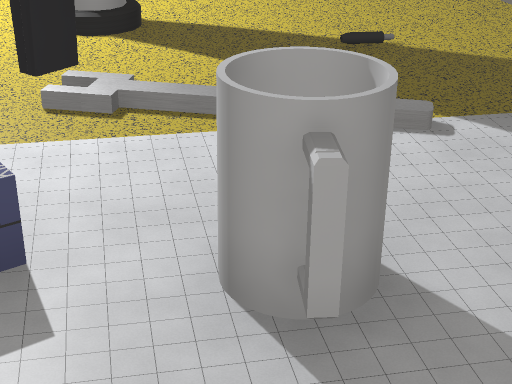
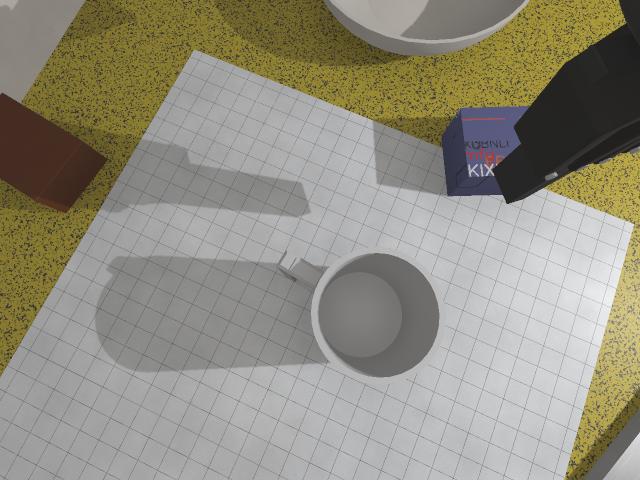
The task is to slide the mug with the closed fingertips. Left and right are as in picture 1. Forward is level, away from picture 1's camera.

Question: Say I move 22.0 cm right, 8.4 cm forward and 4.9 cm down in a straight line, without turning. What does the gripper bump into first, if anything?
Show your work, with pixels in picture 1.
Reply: Path of the gripper's tip: (49, 68) to (487, 114)
Height above the table: 8.9 cm to 4.0 cm
Nothing is in the way.
Answer: Nothing
